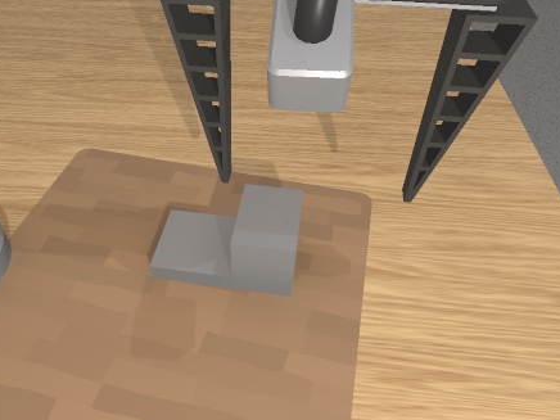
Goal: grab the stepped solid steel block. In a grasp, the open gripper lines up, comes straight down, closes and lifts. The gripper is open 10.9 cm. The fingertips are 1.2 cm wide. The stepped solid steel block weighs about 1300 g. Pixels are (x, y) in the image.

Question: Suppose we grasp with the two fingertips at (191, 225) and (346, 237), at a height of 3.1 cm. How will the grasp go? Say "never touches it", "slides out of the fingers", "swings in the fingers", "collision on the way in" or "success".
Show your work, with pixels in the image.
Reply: Way in: clear.
The fingers overlap it by 1.7 cm from their tips.
Width at the pads: 4.2 cm
Once gripped, the pads press on it head-on.
Weight: about 1300 g
Center of mass: (248, 241), 1.4 cm horizontally from the middle of where it's gripped
The pads can hold that.
Answer: success
